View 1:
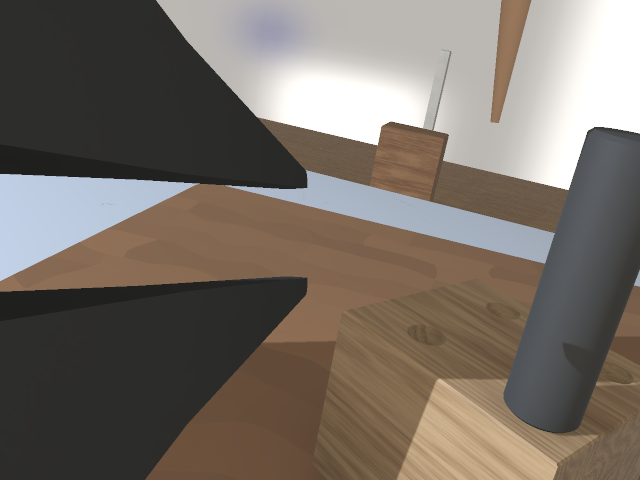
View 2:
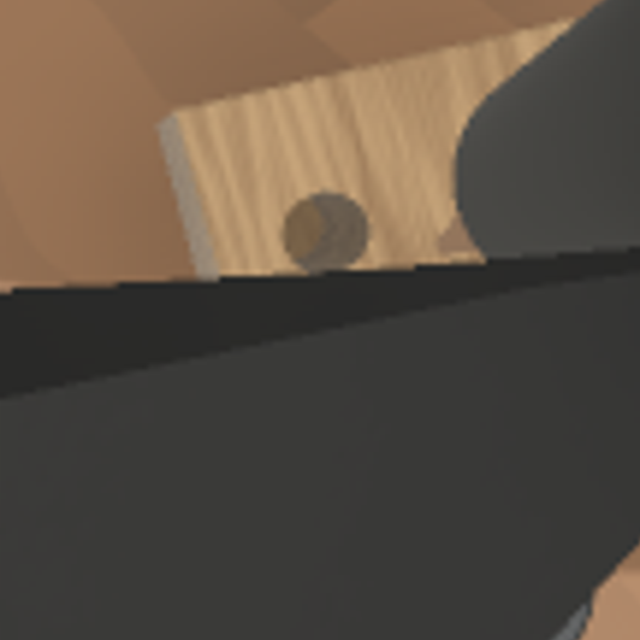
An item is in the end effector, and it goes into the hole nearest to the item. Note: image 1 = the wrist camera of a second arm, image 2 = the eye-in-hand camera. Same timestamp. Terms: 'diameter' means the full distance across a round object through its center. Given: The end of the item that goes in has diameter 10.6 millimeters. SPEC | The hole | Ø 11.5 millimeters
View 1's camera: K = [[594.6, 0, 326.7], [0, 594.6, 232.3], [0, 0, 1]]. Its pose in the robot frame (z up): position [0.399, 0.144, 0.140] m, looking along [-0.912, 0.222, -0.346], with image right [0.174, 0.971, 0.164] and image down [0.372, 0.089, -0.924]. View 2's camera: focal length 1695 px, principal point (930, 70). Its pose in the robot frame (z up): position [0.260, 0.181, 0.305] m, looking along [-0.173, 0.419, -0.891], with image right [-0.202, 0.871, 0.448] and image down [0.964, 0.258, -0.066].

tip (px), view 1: (494, 122)
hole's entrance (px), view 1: (426, 334)
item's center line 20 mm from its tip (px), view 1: (508, 41)
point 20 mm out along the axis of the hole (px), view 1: (442, 272)
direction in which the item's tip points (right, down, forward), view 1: [-0.11, 0.96, 0.24]
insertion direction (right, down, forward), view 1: [-0.16, 0.92, 0.35]
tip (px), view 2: (446, 244)
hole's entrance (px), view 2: (326, 233)
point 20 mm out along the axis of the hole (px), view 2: (347, 236)
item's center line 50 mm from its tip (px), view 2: (565, 181)
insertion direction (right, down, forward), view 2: [-0.45, 0.07, 0.89]
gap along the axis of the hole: 62.6 mm
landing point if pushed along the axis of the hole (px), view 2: (358, 232)
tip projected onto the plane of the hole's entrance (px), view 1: (438, 333)

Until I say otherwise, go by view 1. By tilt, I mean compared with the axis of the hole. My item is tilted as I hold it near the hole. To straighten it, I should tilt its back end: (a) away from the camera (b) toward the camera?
b

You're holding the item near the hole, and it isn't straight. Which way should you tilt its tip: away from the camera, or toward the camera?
away

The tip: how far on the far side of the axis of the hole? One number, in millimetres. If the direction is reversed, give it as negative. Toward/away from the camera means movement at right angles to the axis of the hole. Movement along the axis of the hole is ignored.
2.7

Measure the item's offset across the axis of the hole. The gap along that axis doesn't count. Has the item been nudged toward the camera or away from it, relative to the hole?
Away from it

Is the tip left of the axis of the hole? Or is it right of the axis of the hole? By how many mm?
right, 3.3 mm

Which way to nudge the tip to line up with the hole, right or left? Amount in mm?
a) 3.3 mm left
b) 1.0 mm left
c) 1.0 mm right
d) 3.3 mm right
a

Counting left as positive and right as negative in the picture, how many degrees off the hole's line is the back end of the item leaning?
5°

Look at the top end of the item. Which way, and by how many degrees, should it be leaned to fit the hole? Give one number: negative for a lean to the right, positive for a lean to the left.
-5°
